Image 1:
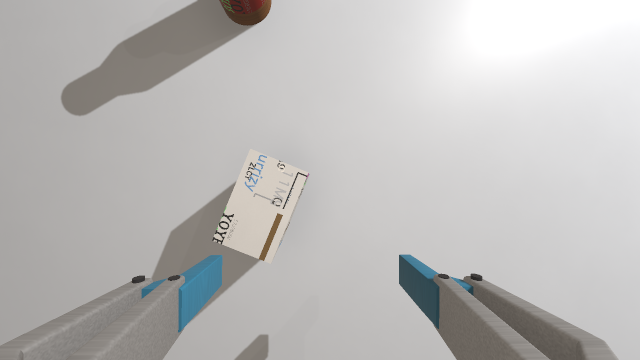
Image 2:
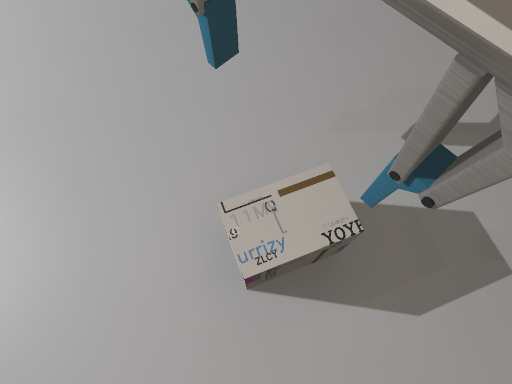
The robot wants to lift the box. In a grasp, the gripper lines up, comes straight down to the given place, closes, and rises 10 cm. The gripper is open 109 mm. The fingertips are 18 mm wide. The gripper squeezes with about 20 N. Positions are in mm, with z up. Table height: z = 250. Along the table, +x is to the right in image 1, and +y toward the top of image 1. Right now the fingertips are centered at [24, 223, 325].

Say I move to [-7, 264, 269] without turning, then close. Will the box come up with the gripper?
Yes.

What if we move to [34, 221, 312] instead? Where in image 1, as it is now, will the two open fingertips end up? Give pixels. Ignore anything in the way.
[245, 264] and [406, 263]

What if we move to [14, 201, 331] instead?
[201, 311] and [386, 309]

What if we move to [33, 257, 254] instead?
[263, 202] and [380, 203]

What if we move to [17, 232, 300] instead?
[227, 243] and [377, 243]

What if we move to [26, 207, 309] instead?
[234, 283] and [393, 282]

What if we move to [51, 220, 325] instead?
[267, 273] and [441, 272]

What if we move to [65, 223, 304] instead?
[292, 257] and [443, 257]
